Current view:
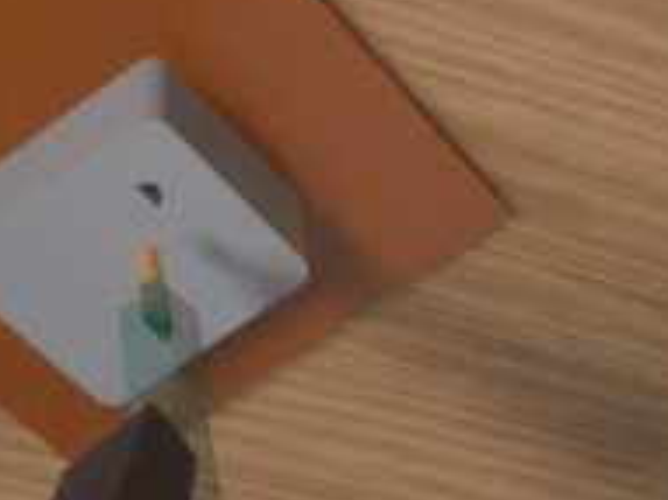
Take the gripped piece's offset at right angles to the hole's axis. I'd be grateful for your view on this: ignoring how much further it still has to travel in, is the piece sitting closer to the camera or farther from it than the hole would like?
farther
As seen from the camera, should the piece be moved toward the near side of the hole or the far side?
near
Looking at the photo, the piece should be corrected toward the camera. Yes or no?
Yes
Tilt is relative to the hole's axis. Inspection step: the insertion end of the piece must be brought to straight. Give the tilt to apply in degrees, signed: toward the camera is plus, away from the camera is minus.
4.1°
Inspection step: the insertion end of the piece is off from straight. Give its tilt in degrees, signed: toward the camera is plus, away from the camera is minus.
-4.1°
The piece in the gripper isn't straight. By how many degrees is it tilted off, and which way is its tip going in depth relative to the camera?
4.1°, tip away from the camera
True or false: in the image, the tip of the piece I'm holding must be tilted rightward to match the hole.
True
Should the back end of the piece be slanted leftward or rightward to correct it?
It should be slanted leftward.
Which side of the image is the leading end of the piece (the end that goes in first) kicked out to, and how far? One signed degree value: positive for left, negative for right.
6.6°
